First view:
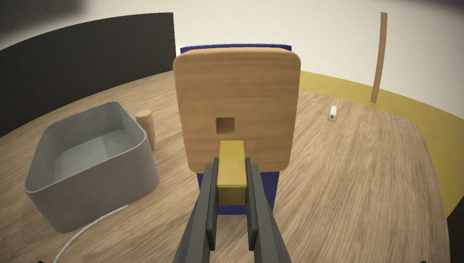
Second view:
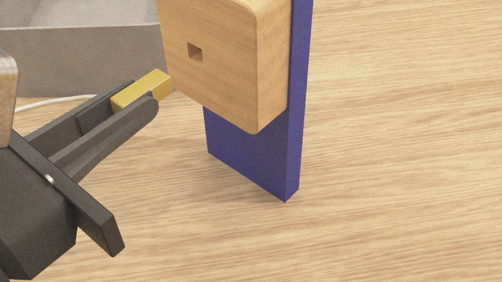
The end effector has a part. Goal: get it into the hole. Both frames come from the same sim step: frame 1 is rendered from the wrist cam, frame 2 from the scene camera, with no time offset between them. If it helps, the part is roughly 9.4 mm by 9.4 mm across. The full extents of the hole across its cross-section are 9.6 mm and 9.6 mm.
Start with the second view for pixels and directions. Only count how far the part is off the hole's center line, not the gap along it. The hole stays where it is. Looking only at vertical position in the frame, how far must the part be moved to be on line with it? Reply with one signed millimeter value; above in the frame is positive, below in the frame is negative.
+2.4 mm
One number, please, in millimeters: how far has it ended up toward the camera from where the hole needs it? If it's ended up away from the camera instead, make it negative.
+2.4 mm
